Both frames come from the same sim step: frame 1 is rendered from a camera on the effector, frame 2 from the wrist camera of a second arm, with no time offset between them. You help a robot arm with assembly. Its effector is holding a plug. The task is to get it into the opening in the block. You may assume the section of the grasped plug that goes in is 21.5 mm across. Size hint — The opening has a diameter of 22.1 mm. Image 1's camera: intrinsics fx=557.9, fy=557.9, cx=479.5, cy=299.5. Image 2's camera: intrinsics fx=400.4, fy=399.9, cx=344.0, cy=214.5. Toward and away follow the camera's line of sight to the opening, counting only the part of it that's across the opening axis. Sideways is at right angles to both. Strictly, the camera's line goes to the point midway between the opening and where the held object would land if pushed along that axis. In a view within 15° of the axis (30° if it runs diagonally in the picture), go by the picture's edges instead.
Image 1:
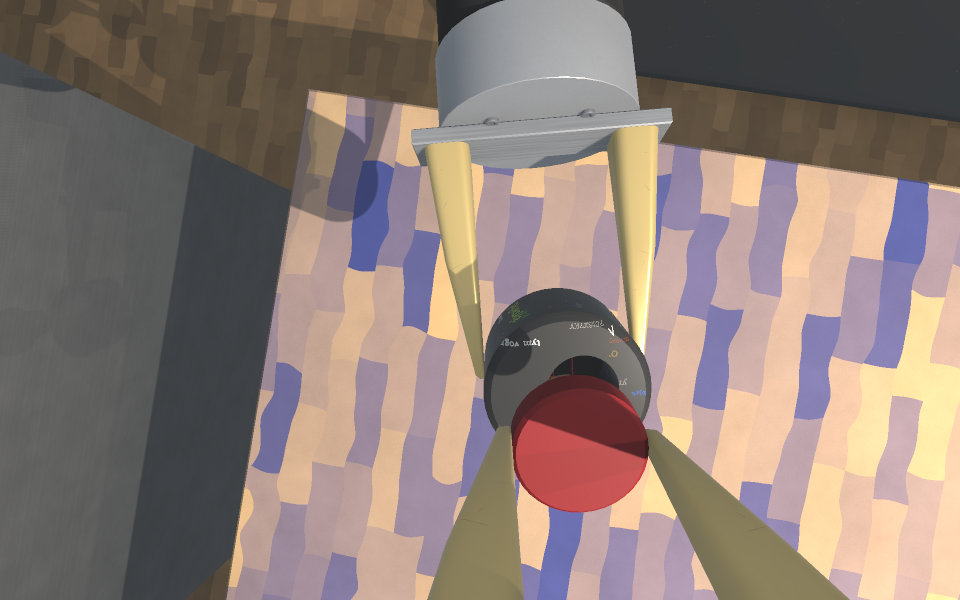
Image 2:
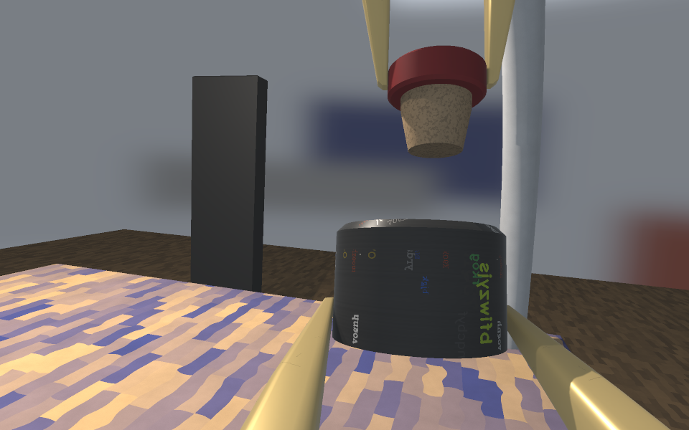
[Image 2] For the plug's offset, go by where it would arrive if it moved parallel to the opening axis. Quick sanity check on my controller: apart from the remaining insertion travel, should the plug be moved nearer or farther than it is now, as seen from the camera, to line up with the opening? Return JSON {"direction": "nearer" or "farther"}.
{"direction": "farther"}
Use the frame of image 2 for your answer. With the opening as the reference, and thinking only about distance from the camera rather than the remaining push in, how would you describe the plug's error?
Closer to the camera than the target
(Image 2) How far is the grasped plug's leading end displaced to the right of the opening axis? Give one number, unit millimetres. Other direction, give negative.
9
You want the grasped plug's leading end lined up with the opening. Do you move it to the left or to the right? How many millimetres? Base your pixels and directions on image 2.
Left, 9 mm
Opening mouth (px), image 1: (583, 389)
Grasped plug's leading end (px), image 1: (565, 403)
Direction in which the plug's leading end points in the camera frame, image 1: [0.02, -0.24, 0.97]
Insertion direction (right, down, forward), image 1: [0.02, -0.24, 0.97]
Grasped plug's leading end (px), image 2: (435, 150)
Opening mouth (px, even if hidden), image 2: (404, 227)
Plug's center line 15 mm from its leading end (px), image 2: (435, 104)
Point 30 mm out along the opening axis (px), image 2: (406, 135)
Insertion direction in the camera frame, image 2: [-0.04, 0.99, -0.13]
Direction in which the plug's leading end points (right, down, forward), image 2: [-0.04, 0.99, -0.13]
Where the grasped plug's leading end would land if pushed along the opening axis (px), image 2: (434, 226)
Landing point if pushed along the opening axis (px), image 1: (555, 371)
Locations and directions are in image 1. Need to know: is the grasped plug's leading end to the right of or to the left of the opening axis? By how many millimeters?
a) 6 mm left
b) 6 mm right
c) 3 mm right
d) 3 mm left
a
